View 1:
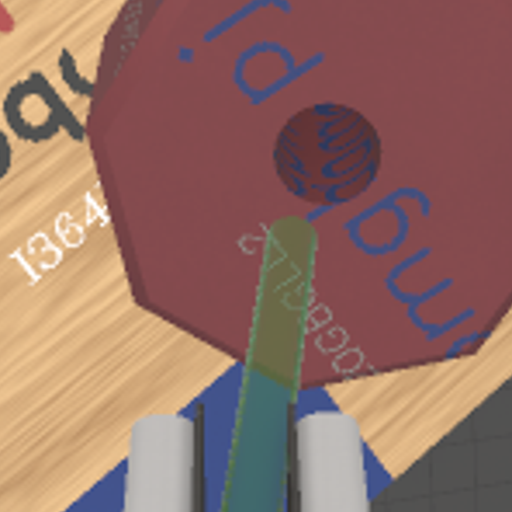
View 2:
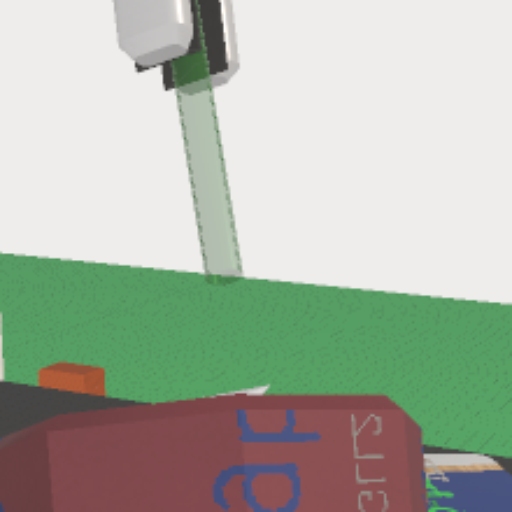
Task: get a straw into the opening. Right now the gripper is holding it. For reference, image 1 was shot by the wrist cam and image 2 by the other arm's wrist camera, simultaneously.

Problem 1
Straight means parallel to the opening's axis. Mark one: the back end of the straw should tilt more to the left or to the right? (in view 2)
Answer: right

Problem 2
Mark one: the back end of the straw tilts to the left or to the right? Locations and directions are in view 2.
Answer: left

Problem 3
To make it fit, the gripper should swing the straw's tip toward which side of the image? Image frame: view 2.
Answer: Left

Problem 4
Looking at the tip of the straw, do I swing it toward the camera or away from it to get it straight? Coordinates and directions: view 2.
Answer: Away

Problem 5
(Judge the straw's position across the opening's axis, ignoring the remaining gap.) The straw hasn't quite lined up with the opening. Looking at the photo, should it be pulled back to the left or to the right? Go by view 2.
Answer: It should be pulled back to the left.

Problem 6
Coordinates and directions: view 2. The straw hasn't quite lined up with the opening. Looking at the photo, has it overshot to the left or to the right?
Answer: It has overshot to the right.

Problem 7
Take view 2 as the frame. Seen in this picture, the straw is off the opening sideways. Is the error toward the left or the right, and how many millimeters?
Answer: Toward the right, 1 mm

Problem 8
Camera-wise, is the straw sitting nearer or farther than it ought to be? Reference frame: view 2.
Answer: farther

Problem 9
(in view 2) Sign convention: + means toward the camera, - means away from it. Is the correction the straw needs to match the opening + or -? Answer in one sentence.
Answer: The correction is +.
